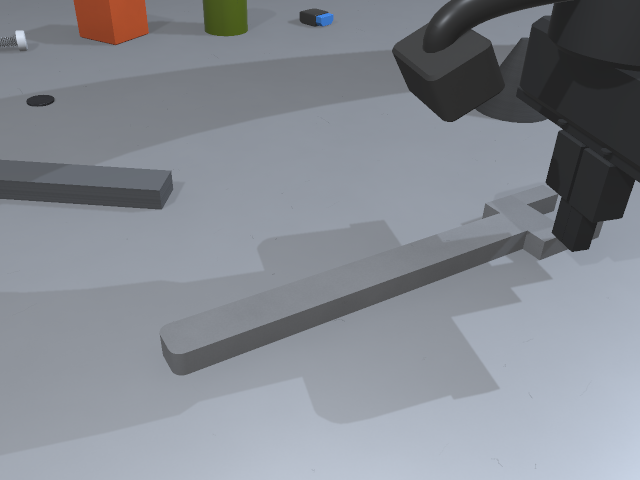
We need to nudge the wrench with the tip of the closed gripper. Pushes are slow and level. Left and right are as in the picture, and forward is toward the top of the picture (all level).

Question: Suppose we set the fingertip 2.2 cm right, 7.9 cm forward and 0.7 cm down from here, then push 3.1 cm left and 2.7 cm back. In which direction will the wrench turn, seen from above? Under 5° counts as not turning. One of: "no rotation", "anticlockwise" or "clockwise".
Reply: no rotation
